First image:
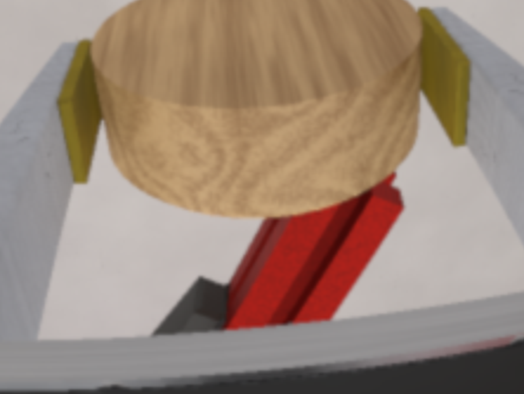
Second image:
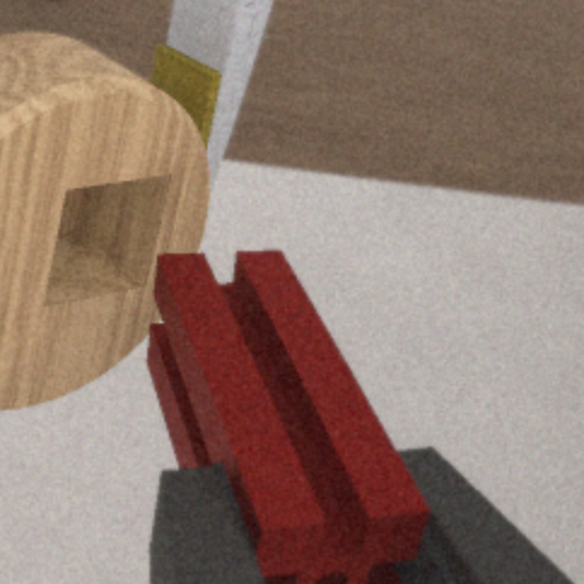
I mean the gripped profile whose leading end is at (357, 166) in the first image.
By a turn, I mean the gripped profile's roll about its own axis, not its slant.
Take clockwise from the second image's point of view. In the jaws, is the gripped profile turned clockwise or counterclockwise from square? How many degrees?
0.0°

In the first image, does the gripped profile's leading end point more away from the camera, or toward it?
toward

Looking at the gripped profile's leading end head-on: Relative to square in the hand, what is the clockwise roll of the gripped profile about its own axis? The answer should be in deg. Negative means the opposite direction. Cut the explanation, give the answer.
0.0
